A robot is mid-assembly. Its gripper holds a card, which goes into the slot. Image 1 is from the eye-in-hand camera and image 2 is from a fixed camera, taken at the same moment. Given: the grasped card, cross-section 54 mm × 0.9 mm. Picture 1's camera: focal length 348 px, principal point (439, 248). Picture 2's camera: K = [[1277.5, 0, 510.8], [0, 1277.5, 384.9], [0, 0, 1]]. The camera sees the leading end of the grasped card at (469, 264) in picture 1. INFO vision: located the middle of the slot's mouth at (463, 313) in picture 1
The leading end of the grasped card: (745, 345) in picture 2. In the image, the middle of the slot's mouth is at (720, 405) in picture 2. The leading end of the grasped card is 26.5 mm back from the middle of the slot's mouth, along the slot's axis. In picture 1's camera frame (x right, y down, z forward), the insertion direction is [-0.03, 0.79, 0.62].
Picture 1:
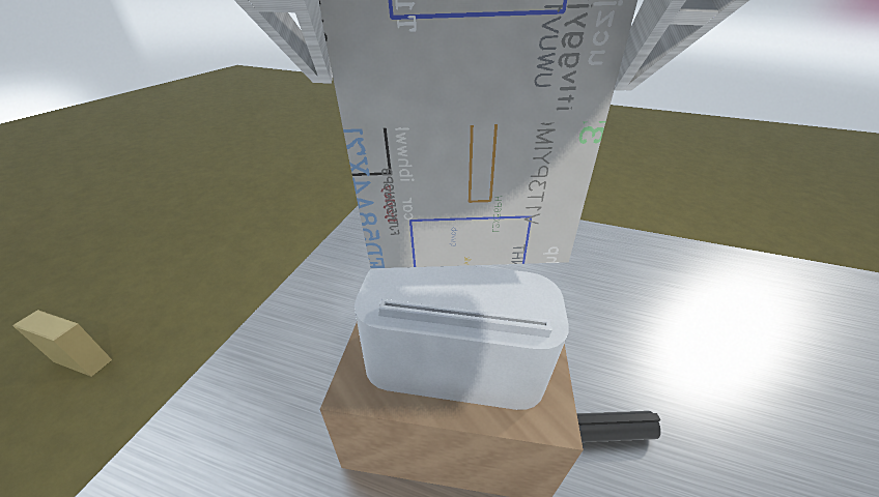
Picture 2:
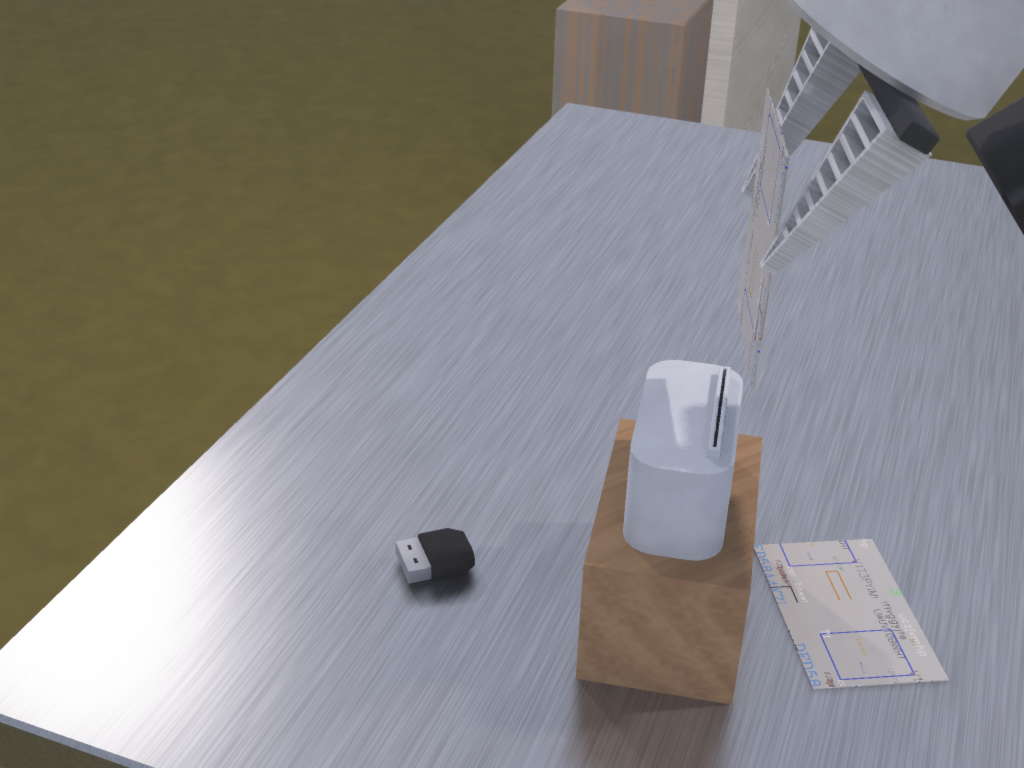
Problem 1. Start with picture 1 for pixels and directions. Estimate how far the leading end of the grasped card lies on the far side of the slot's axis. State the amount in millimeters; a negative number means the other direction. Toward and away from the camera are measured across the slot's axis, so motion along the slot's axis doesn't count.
-6.0
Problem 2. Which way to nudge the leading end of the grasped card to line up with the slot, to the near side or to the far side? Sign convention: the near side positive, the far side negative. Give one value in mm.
-6.0
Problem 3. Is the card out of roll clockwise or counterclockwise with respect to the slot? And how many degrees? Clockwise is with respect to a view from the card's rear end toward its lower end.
counterclockwise, 9°
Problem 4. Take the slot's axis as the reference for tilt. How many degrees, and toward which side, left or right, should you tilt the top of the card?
3 degrees, right
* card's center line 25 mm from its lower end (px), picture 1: (472, 182)
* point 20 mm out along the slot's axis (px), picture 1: (468, 268)
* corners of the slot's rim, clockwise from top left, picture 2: (723, 369), (726, 369), (716, 444), (713, 444)
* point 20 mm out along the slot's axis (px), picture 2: (726, 359)
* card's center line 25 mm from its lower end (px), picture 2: (753, 285)
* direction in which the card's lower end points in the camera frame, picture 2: [-0.01, 0.82, 0.58]
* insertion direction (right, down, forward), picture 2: [-0.02, 0.85, 0.53]
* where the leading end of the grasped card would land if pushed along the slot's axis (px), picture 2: (736, 407)
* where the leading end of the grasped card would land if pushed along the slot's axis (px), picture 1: (462, 327)
